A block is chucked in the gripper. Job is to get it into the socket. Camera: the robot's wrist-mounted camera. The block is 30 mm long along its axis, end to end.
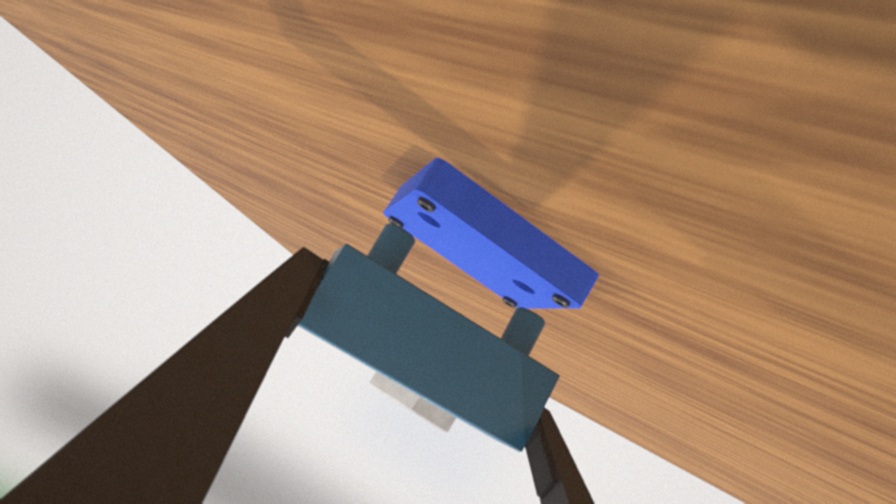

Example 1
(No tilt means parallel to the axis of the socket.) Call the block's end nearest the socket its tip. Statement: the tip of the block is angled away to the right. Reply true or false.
false
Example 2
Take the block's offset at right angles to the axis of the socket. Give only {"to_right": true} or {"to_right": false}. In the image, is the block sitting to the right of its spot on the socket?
{"to_right": true}
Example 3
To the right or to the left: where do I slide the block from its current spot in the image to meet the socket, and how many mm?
To the left, 0.8 mm
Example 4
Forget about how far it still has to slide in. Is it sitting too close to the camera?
Yes
